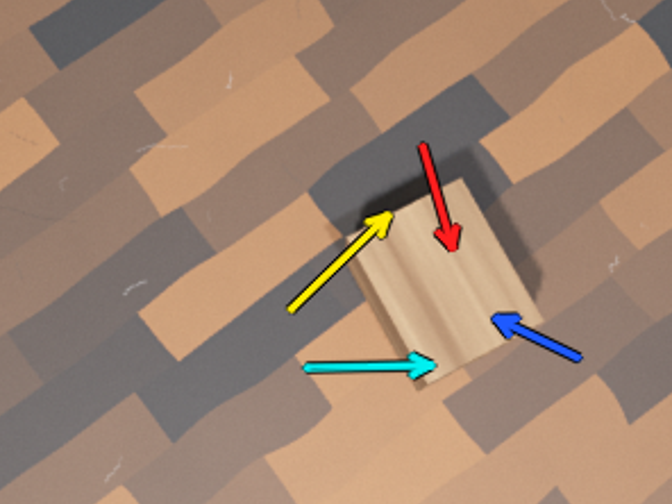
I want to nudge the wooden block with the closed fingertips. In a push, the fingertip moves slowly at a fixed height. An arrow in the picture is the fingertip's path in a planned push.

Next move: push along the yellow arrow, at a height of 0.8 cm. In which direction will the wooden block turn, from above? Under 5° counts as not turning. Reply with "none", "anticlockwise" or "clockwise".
clockwise
